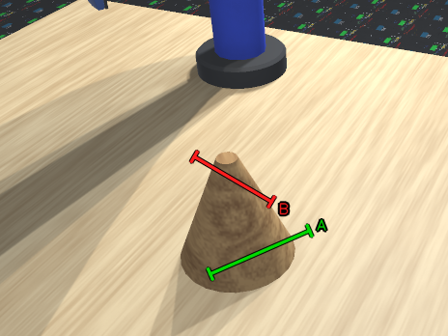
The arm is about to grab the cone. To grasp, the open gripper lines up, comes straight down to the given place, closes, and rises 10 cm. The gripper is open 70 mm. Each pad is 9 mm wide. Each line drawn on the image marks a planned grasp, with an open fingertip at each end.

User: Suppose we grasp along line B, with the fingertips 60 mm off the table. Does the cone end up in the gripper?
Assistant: Yes
